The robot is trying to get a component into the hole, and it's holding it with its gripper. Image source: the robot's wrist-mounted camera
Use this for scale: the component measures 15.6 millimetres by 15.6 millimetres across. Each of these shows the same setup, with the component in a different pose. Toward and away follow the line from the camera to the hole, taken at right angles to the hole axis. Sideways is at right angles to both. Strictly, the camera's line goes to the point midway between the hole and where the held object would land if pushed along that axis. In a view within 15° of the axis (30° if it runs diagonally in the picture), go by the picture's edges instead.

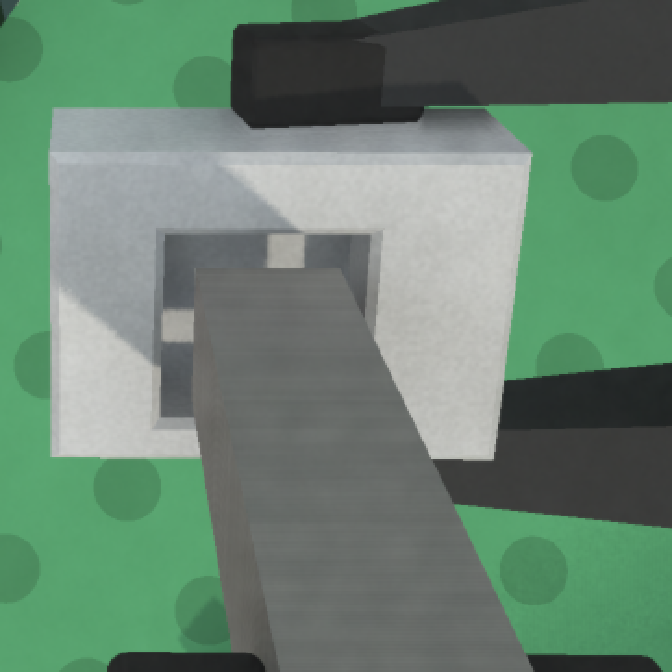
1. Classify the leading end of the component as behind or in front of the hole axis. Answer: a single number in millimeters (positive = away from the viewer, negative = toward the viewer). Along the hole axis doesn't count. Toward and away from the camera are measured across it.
0.0
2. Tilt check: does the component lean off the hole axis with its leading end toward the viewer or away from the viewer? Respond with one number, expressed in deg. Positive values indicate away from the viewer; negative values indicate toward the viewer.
0.0
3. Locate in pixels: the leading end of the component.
(263, 333)
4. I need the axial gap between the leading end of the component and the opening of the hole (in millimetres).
0.1

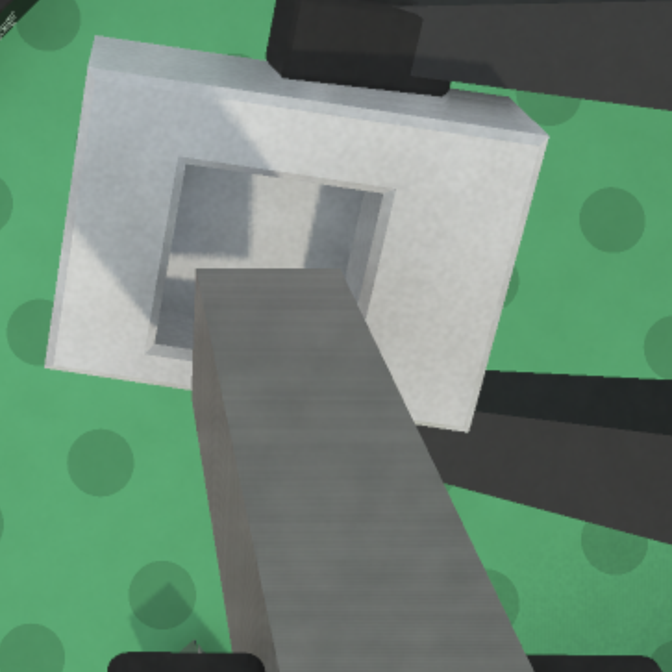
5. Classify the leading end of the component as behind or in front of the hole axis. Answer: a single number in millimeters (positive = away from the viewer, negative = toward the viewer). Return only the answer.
4.1
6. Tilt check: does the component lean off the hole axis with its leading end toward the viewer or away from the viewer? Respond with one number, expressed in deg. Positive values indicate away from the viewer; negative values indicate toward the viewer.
-1.3
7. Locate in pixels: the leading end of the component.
(263, 333)
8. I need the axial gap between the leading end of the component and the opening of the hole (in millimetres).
7.1

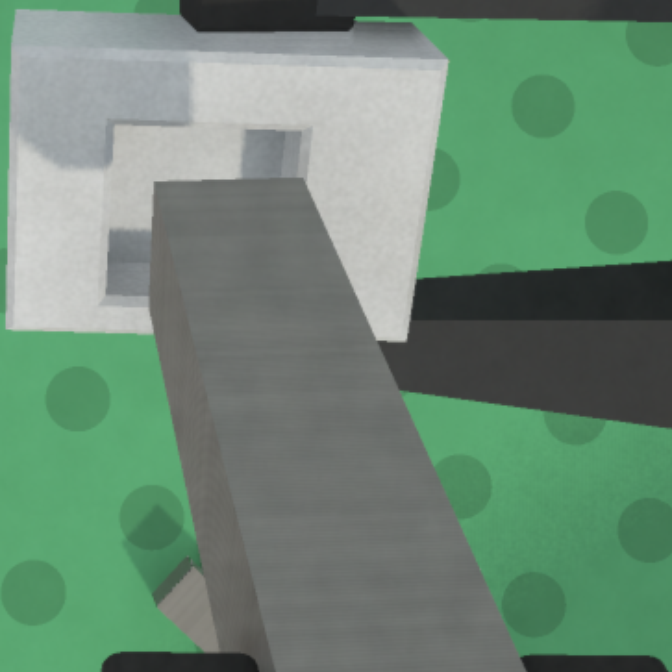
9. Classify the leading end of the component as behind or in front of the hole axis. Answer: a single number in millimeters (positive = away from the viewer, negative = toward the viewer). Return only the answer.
-4.8
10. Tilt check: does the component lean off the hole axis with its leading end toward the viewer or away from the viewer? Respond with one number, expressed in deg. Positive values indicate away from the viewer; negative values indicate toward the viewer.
-8.6
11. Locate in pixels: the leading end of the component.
(223, 242)
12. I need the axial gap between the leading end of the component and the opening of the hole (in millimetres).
19.5

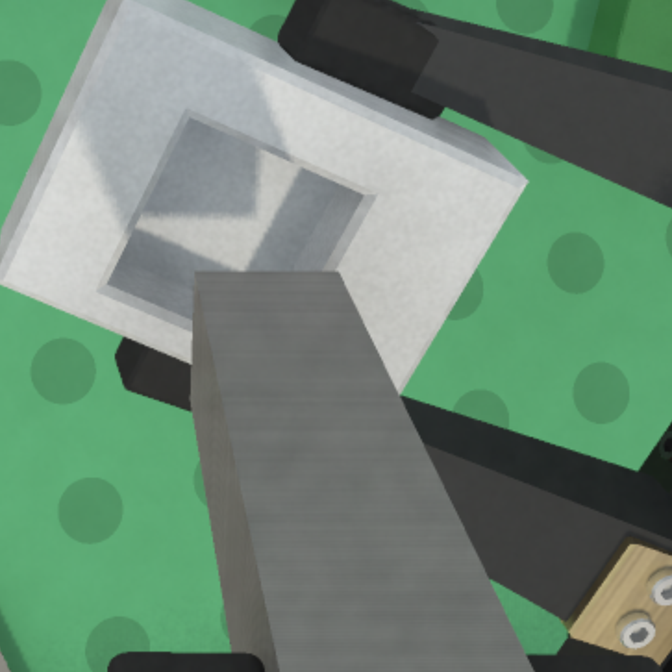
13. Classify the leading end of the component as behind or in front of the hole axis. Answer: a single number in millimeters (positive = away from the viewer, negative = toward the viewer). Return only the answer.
7.4
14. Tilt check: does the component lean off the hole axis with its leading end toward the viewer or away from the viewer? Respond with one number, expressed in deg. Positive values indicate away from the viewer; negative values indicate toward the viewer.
0.3
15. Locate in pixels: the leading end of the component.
(262, 335)
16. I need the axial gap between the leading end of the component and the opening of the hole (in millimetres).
10.4

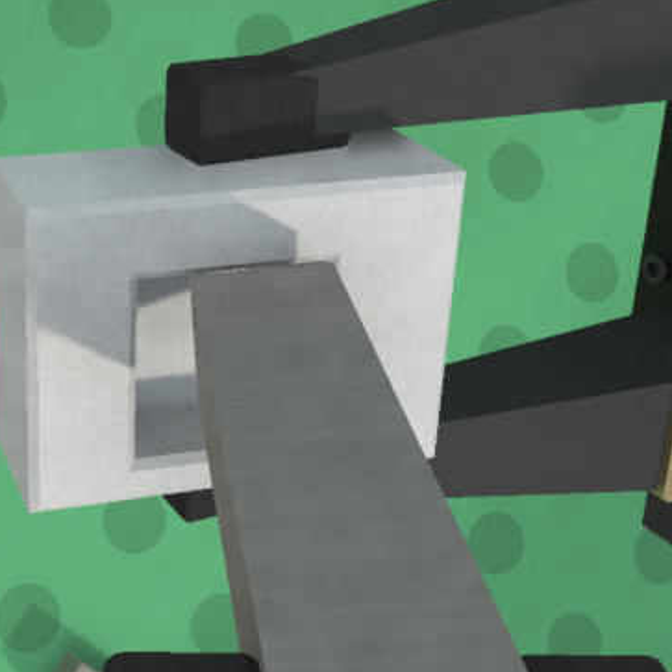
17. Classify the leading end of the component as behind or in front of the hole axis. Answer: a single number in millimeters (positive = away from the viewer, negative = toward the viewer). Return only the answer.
-2.2
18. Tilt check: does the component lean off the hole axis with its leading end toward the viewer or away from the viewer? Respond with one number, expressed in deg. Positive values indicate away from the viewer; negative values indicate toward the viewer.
10.0
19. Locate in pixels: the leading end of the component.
(264, 333)
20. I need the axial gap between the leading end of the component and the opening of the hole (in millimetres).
2.6

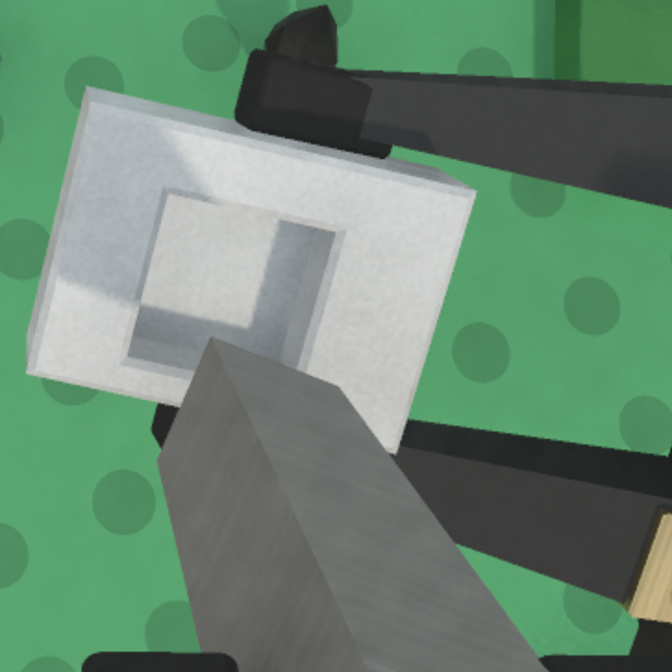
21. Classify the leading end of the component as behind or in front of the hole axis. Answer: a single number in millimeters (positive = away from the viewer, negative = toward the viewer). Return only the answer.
6.4
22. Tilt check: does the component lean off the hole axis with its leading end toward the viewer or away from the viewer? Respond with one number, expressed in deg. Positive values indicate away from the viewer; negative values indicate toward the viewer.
2.2
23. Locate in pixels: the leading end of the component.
(246, 422)
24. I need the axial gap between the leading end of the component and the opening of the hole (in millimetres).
25.2

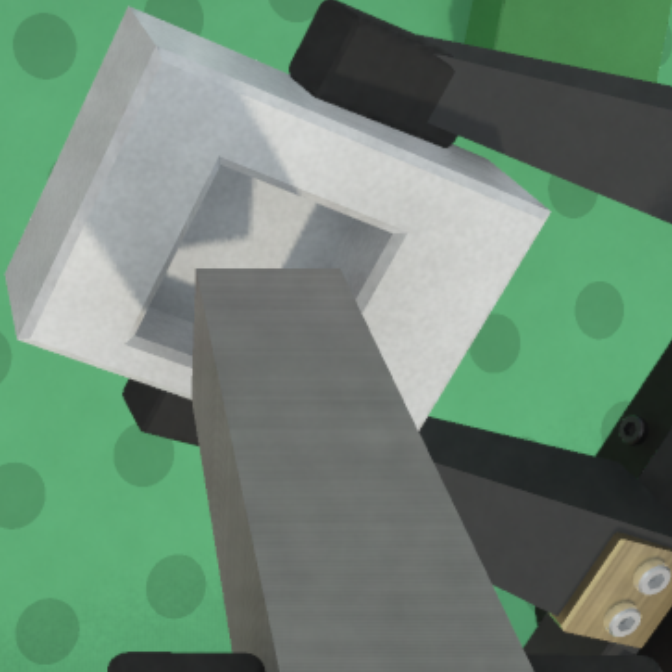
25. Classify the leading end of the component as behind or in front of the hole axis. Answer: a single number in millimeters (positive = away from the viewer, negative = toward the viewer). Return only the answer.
1.7
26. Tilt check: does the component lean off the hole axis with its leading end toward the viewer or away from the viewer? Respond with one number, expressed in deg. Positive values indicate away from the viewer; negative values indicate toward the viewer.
6.2
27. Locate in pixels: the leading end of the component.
(263, 333)
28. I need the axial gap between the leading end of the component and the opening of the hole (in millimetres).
5.6

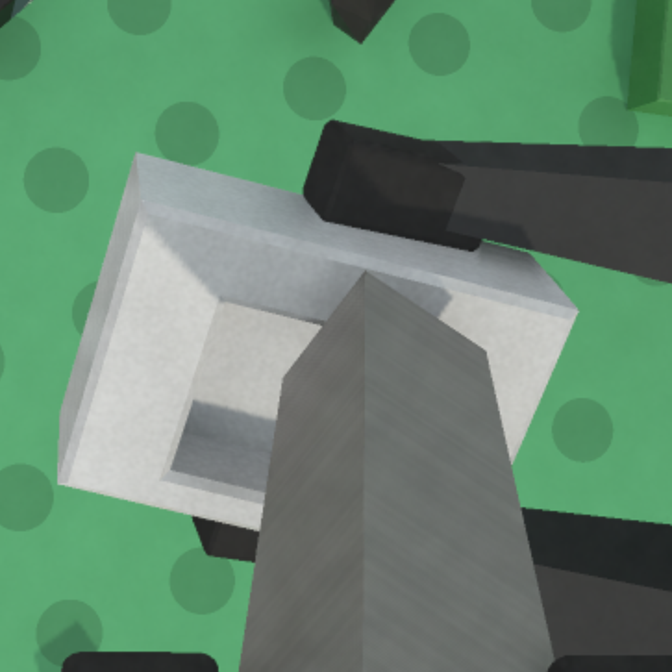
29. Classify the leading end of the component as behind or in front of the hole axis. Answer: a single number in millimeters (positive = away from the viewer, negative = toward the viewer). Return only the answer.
-4.4
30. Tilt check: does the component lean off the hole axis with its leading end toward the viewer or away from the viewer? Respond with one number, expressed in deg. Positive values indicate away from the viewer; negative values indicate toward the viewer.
7.0
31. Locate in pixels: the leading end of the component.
(382, 363)
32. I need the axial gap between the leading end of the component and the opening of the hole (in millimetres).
3.9
